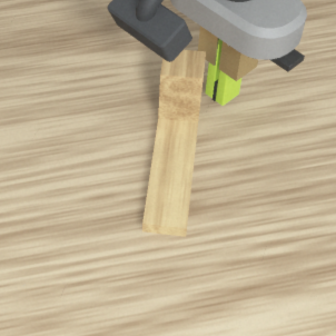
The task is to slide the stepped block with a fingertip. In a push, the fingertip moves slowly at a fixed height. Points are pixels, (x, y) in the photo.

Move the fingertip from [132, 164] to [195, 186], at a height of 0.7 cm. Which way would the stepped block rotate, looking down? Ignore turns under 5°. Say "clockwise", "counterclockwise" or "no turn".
counterclockwise
